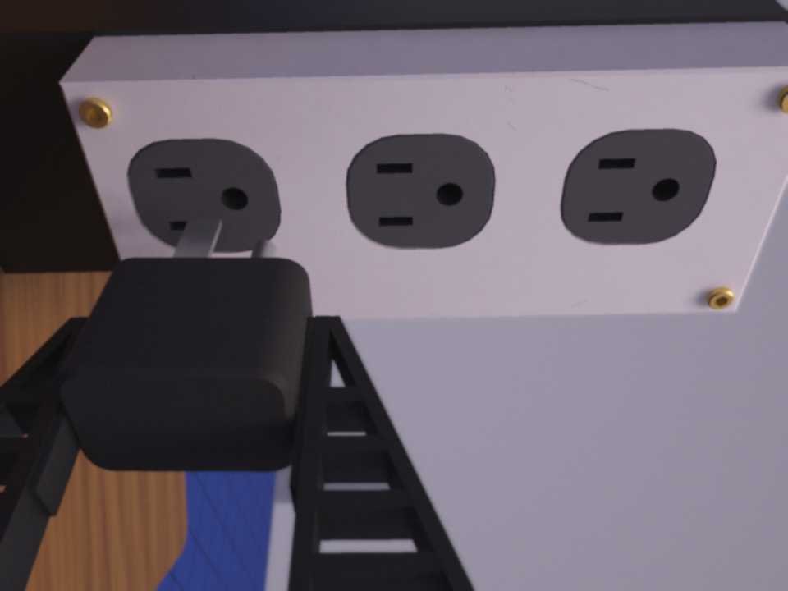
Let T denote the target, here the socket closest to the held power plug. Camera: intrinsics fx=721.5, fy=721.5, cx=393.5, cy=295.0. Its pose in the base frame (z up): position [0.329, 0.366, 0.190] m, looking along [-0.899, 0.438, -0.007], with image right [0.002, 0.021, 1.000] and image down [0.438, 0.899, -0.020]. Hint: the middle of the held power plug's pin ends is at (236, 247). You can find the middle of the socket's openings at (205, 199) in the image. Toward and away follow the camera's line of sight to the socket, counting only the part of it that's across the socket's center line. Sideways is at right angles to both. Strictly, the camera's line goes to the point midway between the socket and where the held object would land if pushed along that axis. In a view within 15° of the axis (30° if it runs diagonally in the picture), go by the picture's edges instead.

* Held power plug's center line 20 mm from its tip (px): (216, 311)
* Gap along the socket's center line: 7.6 mm
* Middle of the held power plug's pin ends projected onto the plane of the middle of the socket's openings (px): (242, 225)
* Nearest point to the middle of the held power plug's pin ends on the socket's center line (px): (198, 221)
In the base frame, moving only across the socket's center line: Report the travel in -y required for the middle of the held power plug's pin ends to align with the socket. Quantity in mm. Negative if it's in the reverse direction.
6.5
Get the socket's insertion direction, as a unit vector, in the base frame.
[-0.96, -0.26, 0.00]
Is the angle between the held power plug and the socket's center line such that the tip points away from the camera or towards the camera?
Away
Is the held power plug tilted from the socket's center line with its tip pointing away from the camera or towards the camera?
Away
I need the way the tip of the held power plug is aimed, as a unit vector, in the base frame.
[-0.98, -0.22, 0.01]
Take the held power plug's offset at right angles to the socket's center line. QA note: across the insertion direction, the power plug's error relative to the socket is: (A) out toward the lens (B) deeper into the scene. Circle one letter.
B
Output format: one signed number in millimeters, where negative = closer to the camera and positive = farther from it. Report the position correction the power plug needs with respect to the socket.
-3.7
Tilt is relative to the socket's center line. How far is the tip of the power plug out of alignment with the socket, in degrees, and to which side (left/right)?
2 degrees, right
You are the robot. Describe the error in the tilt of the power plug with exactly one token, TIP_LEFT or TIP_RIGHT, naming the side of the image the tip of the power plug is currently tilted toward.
TIP_RIGHT
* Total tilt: 3°
